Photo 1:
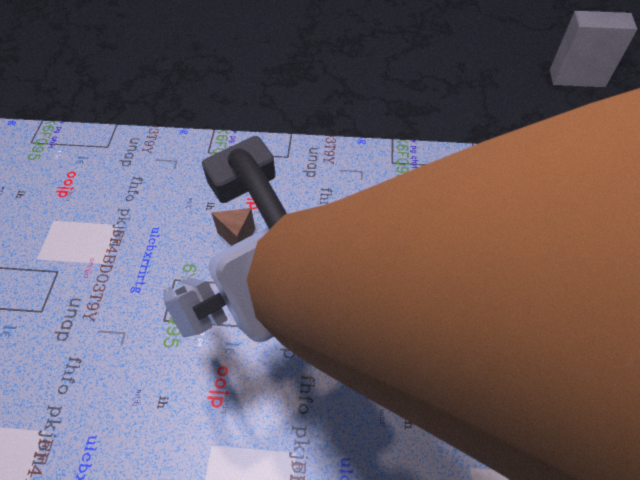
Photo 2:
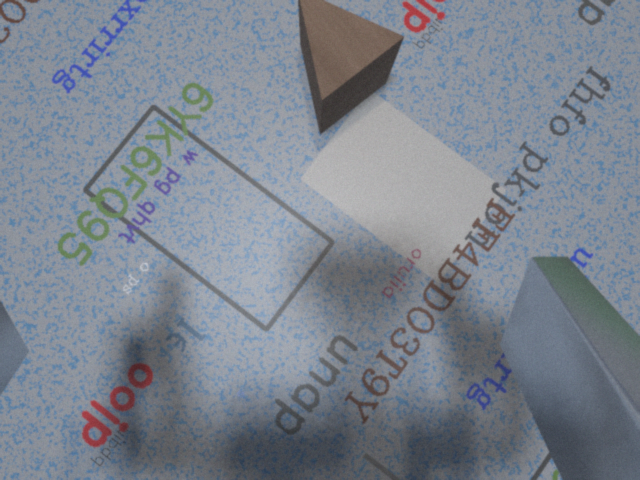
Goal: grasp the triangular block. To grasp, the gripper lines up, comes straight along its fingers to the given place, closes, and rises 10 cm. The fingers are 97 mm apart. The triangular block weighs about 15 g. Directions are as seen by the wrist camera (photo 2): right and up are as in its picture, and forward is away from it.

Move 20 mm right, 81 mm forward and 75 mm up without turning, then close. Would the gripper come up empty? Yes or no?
No

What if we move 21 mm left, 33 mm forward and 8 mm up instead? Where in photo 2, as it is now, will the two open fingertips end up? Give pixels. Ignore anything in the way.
(14, 262) and (380, 258)

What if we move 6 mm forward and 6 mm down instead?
(27, 335) and (501, 329)
